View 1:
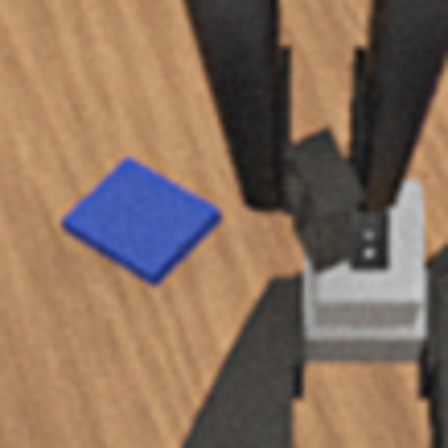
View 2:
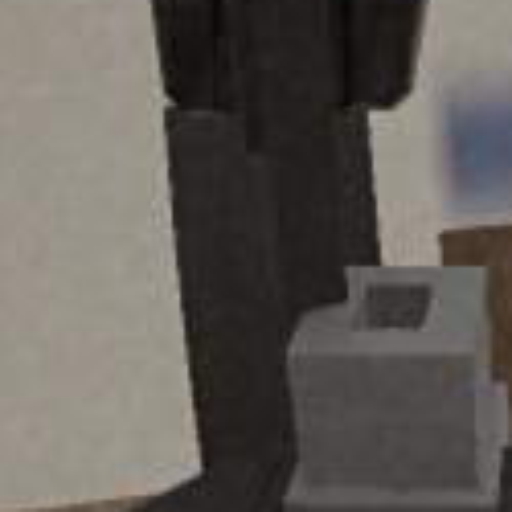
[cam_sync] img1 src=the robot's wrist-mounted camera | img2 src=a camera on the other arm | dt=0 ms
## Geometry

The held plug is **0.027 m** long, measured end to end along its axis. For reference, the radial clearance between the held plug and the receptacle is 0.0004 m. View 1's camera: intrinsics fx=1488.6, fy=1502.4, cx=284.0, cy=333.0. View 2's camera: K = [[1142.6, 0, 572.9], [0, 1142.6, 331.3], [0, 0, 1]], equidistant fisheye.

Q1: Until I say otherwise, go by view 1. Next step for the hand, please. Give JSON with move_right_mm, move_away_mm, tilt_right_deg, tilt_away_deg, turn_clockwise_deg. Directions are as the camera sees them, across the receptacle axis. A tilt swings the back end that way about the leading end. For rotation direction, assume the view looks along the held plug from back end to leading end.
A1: {"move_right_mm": 6.6, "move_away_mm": 1.8, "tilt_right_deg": 0, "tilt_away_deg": 1, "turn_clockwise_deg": 26}
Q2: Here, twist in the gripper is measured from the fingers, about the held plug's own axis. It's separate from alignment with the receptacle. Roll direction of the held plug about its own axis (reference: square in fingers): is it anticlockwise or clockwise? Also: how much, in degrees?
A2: 26° anticlockwise
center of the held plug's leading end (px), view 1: [319, 242]
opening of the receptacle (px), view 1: [369, 240]
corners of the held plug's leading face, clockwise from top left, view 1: [289, 224], [322, 209], [349, 260], [316, 276]
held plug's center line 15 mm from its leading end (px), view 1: [322, 205]
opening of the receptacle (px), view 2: [393, 306]
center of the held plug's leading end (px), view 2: [306, 291]
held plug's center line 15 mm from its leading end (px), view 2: [290, 109]
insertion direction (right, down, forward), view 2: [0.00, 0.90, 0.43]
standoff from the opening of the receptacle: 2 mm
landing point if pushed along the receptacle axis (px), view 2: [309, 311]
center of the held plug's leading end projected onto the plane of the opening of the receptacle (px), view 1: [319, 246]
